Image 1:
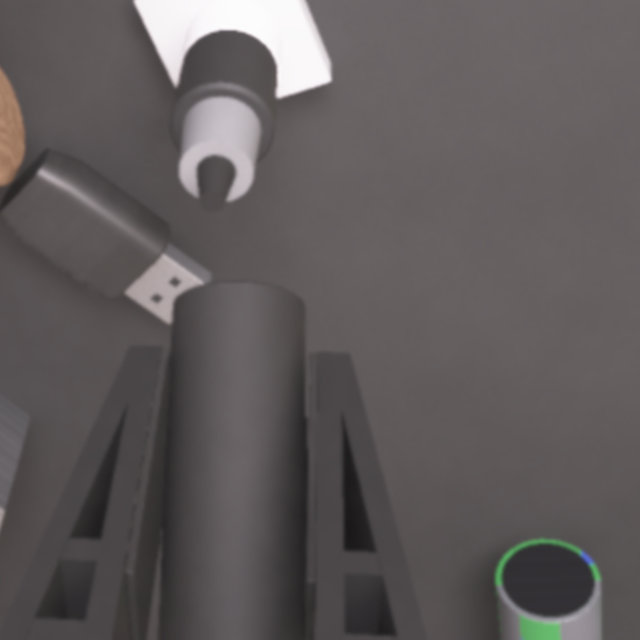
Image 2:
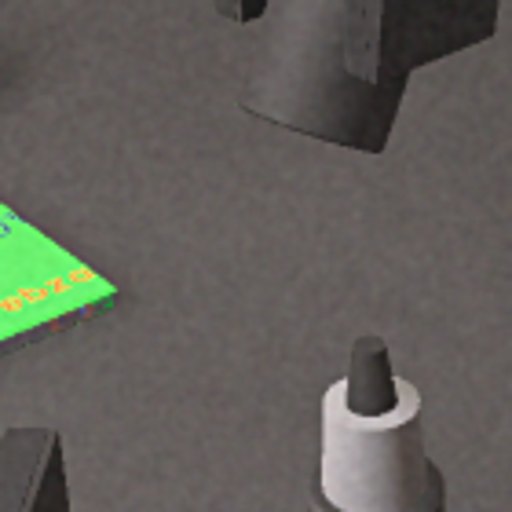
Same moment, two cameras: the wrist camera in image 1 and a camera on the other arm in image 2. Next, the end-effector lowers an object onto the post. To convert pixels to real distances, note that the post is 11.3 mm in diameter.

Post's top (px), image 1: (212, 201)
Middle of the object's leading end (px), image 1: (238, 304)
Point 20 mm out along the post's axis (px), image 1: (199, 297)
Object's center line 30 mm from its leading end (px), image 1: (233, 575)
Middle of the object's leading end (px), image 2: (309, 127)
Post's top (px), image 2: (369, 344)
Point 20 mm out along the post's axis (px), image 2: (362, 174)
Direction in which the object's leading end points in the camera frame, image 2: [-0.32, 0.94, 0.11]
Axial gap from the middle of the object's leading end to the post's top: 24.2 mm
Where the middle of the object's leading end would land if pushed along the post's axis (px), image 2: (320, 334)
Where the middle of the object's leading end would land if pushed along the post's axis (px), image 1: (249, 187)
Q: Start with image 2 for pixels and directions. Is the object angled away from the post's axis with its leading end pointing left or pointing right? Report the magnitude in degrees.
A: Left, 21°
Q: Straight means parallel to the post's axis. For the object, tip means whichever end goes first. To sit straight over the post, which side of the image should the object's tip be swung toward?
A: Right
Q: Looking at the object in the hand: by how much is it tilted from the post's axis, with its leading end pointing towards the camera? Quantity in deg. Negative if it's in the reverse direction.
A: +21
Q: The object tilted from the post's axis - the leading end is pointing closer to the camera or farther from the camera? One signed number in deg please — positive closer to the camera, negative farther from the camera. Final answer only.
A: +21
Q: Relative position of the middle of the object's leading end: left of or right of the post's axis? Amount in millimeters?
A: Left, 5.0 mm
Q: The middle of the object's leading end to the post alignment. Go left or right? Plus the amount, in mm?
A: Right, 5.0 mm
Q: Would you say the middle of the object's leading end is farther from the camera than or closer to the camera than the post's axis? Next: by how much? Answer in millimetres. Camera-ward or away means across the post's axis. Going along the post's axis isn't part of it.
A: Farther, 2.3 mm
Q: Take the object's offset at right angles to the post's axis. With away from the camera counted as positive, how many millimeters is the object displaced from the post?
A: 2.3 mm
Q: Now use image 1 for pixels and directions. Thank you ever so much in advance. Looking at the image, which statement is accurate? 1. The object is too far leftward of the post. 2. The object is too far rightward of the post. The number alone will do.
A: 2
